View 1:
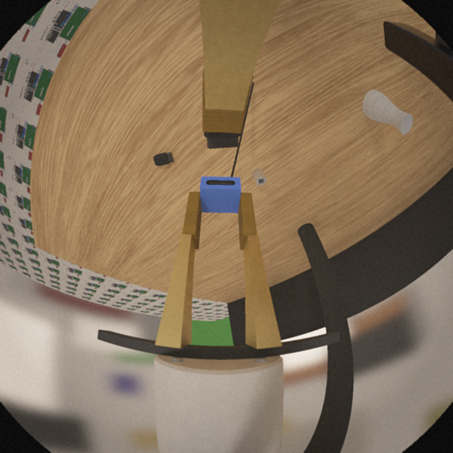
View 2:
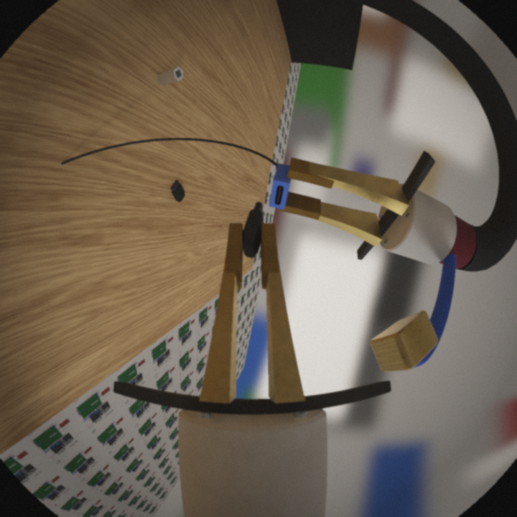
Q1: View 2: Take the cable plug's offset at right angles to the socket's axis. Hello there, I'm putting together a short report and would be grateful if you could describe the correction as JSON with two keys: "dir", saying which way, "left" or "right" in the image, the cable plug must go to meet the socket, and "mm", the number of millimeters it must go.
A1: {"dir": "right", "mm": 9.3}
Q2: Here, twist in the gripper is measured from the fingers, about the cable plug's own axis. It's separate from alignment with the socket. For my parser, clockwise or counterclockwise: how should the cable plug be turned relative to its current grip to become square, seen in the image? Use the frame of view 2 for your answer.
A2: clockwise
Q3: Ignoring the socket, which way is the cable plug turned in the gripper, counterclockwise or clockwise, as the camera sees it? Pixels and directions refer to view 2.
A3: It's turned counterclockwise in the gripper.
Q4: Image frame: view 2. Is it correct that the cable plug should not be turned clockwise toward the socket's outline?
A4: No
